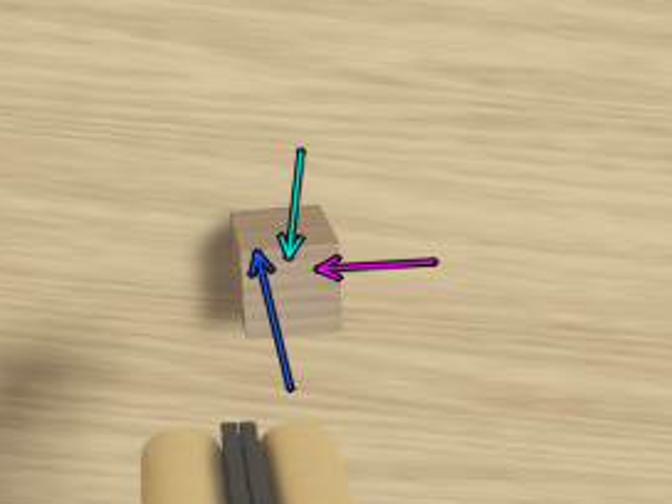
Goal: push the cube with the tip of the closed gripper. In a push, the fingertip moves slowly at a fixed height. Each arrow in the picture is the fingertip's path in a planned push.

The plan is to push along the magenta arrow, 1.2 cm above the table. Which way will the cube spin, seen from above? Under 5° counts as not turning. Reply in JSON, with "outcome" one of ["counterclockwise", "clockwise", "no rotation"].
{"outcome": "no rotation"}

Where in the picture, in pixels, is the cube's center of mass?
(284, 269)

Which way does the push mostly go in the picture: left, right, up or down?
left

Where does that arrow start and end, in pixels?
From (434, 262) to (318, 269)
